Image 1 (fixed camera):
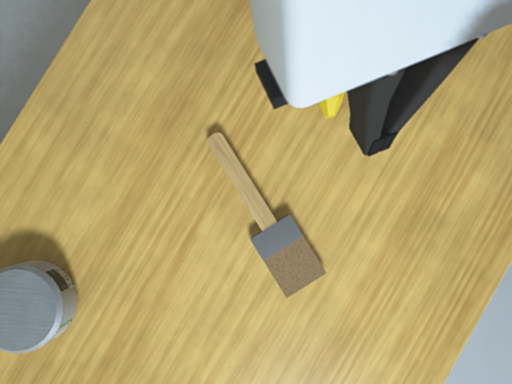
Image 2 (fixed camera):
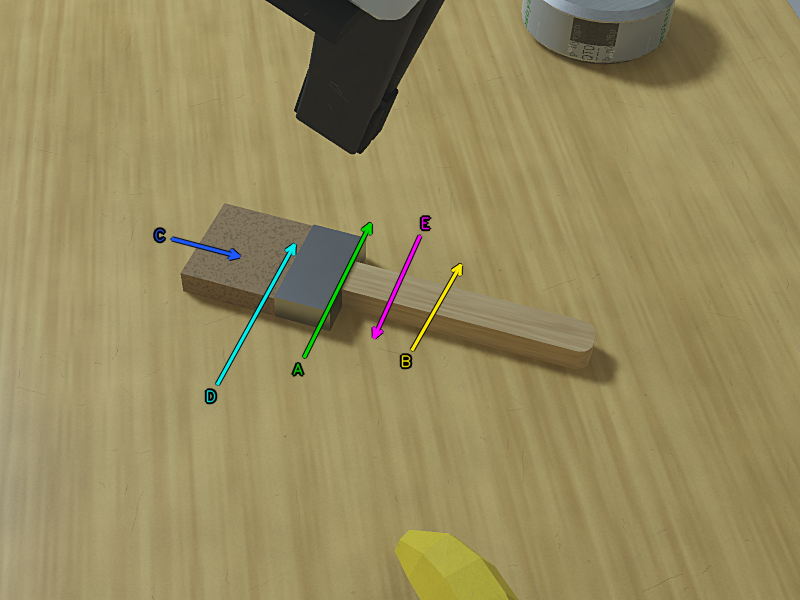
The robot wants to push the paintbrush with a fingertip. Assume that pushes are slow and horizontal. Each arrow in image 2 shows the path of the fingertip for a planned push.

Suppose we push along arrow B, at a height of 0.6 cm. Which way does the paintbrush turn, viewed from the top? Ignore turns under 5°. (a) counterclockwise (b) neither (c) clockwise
a
